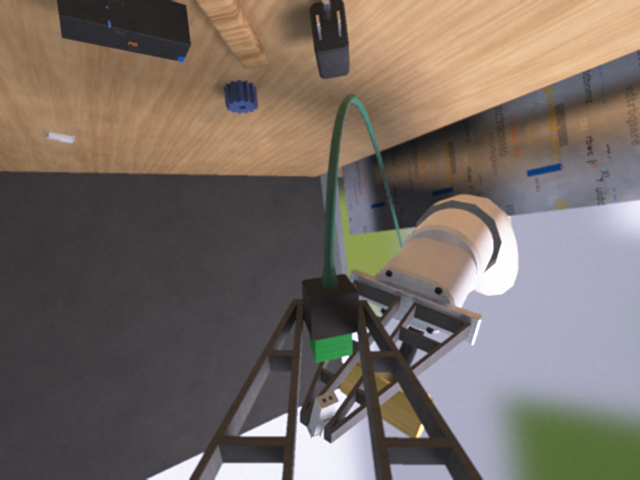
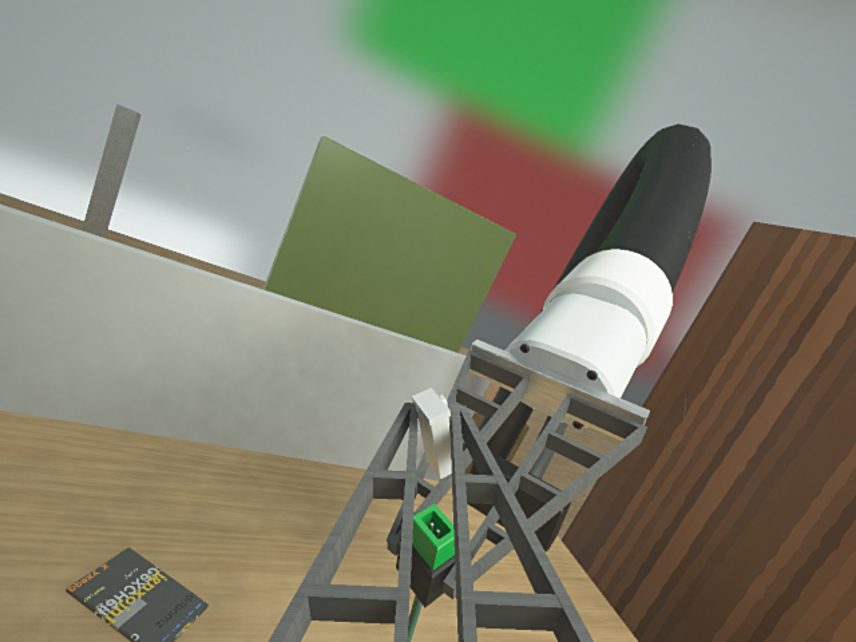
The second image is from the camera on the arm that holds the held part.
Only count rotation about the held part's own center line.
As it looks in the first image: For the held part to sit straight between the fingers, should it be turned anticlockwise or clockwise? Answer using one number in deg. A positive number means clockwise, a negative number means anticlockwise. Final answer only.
-28
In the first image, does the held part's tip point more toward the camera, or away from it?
Toward
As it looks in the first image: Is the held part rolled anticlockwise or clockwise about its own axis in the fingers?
Clockwise
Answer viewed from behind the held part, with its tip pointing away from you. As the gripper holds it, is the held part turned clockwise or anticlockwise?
Anticlockwise
